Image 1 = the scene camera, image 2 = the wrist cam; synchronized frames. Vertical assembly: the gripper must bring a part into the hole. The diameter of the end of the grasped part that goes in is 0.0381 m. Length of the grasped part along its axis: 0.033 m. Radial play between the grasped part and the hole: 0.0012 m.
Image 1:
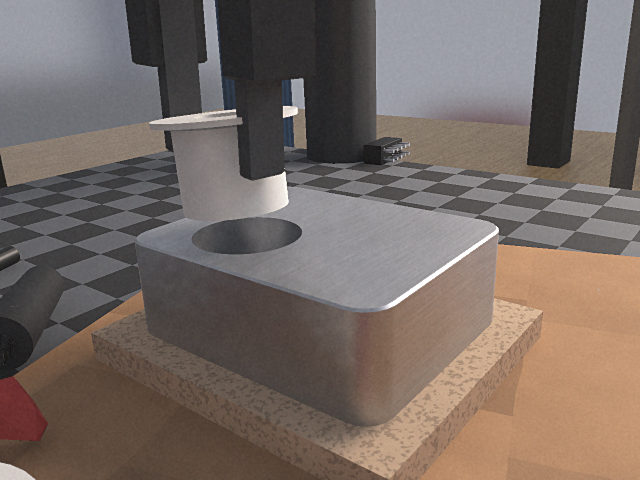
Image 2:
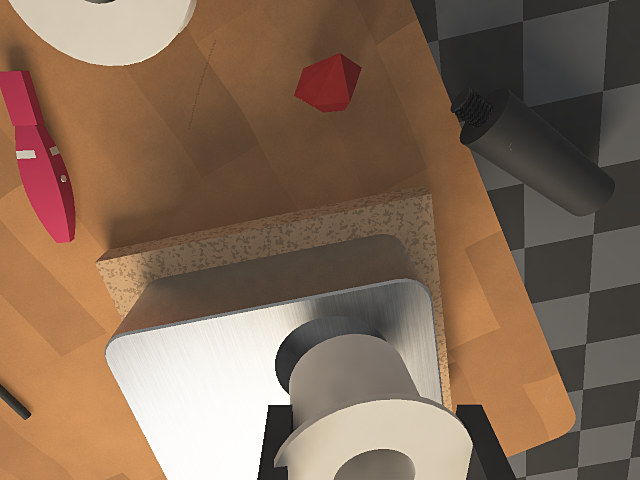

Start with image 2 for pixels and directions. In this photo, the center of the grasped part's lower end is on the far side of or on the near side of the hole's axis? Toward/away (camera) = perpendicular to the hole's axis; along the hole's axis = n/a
near side
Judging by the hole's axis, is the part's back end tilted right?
yes
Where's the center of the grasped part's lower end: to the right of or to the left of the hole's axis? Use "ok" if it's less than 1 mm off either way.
right
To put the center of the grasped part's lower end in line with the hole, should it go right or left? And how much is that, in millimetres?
left, 4.1 mm
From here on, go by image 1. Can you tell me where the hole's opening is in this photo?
[247, 234]
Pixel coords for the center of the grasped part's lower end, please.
[236, 207]
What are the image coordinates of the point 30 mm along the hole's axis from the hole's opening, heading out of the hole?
[240, 153]
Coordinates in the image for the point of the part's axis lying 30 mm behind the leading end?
[225, 124]
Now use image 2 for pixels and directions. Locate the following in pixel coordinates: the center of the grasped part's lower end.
[348, 383]
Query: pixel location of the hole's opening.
[333, 365]
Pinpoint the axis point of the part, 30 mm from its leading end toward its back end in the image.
[371, 467]
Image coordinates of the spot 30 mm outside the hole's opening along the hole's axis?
[341, 439]
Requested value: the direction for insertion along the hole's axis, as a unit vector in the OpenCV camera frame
[-0.04, -0.40, 0.92]
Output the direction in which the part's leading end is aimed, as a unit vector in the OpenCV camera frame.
[-0.13, -0.39, 0.91]
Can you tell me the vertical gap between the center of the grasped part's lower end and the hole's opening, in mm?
9.7 mm
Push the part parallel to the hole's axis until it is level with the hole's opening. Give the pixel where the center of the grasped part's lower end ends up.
[345, 362]
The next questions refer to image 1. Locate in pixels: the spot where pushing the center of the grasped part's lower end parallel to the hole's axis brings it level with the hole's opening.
[238, 232]
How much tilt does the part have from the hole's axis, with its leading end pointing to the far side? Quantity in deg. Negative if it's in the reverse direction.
-5
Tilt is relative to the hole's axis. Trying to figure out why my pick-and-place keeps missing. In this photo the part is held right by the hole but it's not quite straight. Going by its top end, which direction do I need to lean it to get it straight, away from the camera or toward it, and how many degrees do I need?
Toward the camera, 5°
